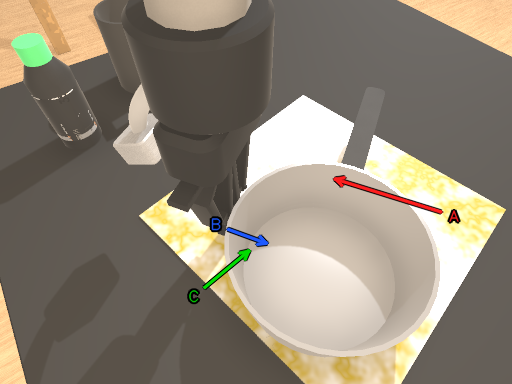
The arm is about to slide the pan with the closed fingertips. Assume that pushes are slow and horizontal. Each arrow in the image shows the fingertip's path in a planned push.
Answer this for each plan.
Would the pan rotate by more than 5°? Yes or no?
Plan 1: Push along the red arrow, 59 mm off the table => Yes
